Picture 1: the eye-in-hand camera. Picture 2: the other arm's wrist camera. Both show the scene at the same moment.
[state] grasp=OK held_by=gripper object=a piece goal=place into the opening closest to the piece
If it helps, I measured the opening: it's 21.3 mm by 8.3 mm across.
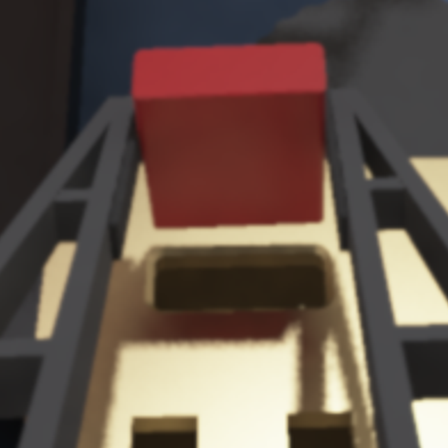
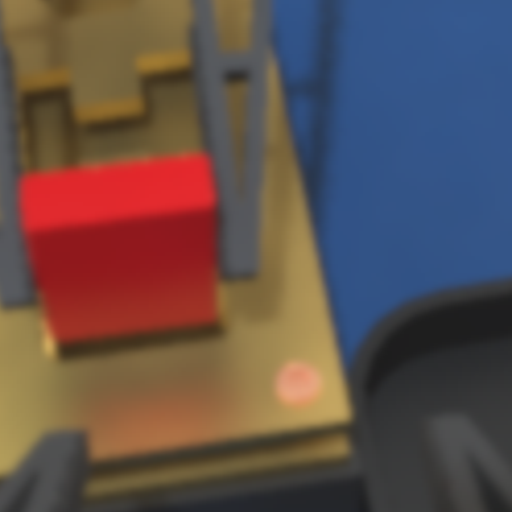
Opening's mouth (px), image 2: (134, 317)
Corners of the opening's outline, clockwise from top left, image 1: (154, 251), (323, 248), (328, 303), (151, 307)
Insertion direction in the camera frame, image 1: [-0.01, 0.71, 0.70]
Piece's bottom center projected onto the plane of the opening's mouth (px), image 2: (138, 345)
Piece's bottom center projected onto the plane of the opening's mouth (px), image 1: (239, 250)
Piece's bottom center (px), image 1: (238, 203)
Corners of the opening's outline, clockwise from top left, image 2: (48, 302), (214, 277), (223, 332), (54, 358)
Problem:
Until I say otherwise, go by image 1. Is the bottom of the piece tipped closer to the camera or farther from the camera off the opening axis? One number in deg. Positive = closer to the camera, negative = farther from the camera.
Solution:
-1
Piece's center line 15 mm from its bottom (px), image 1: (232, 118)
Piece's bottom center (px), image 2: (131, 306)
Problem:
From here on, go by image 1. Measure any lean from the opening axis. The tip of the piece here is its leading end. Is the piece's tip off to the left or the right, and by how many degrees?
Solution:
The right, 2°
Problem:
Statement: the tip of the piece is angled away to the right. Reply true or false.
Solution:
true
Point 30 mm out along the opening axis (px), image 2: (106, 172)
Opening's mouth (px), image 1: (239, 277)
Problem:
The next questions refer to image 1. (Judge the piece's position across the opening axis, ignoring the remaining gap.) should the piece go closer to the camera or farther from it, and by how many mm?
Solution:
closer to the camera, 4 mm
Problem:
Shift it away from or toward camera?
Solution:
Toward
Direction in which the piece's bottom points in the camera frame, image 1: [0.02, 0.70, 0.71]
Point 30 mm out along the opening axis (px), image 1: (237, 106)
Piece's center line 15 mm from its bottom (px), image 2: (121, 232)
